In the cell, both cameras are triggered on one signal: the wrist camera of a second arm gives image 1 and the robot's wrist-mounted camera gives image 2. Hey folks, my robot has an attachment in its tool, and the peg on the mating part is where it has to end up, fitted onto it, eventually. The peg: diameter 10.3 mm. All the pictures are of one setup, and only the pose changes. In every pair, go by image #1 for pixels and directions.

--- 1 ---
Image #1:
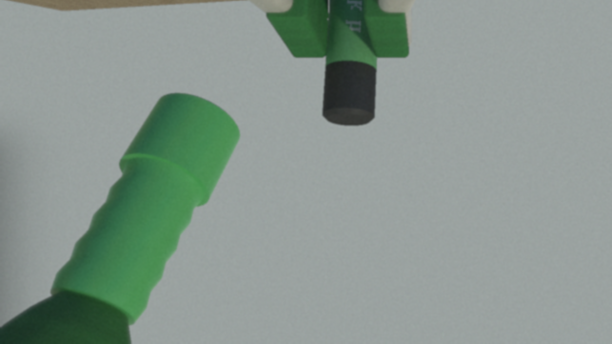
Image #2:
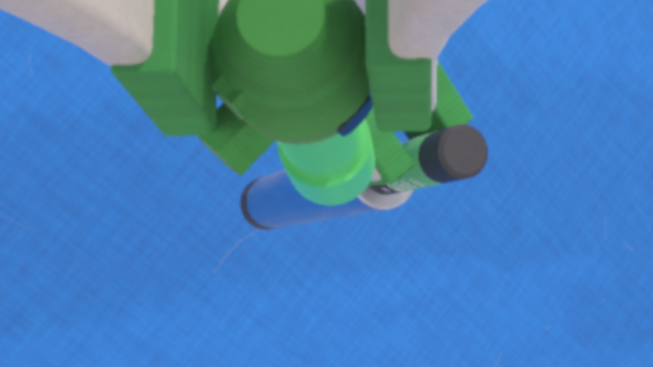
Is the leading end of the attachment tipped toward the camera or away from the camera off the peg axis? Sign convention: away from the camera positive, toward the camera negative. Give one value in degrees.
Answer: 19
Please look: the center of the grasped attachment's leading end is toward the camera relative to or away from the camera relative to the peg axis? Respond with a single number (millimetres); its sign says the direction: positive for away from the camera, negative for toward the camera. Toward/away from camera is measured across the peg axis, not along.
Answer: -8
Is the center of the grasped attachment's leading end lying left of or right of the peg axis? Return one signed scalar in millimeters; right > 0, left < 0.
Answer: -27
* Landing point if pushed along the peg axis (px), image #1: (202, 96)
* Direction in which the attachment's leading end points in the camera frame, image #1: [0.21, -0.75, 0.62]

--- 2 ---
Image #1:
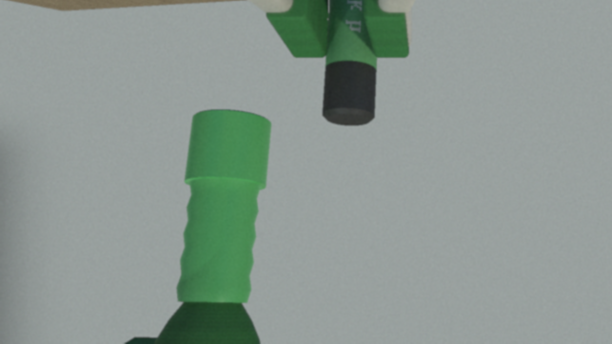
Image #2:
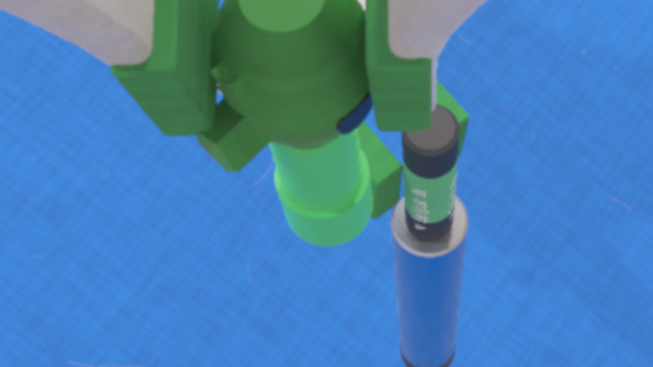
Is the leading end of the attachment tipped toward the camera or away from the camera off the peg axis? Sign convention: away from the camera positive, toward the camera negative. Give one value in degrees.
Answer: 0
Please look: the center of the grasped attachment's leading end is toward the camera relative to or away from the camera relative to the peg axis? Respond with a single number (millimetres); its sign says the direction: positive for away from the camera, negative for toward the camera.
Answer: 6
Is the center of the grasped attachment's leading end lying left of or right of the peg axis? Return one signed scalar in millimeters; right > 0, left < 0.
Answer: -22
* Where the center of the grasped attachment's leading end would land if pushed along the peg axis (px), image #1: (232, 119)
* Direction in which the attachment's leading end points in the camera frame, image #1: [0.01, -0.95, 0.30]
